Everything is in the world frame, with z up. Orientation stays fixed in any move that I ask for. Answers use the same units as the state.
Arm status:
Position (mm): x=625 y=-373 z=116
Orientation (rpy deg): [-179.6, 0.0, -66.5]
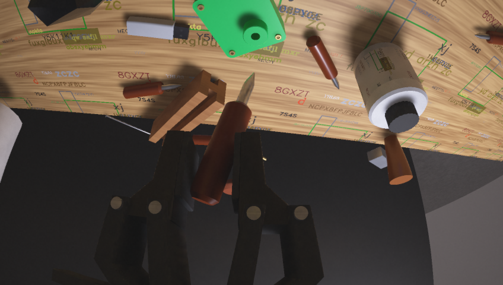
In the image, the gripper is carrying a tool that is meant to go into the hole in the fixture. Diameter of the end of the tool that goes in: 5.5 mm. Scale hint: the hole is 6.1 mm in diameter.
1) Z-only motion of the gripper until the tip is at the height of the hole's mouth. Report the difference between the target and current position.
x=0 y=0 z=-46

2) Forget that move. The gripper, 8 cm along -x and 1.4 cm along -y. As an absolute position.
x=545 y=-387 z=116
